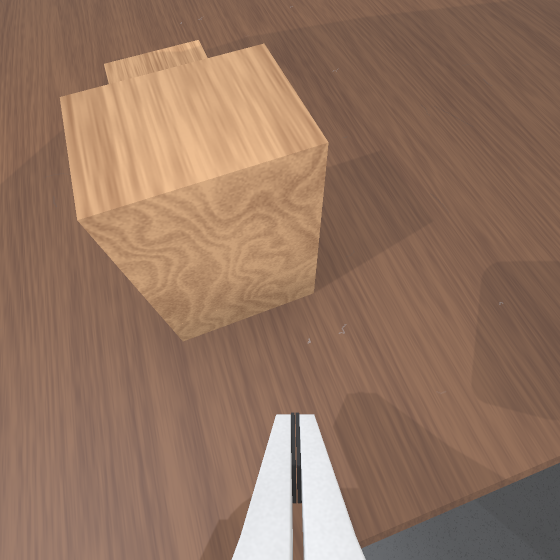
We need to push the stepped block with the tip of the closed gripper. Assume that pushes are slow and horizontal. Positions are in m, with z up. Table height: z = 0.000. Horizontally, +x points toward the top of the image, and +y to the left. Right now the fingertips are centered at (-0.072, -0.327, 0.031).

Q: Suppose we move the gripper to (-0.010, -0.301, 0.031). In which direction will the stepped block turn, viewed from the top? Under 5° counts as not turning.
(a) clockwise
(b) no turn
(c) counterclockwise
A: b

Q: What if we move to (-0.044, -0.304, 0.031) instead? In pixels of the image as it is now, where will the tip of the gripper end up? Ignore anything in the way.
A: (214, 326)

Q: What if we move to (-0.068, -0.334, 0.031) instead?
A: (320, 411)
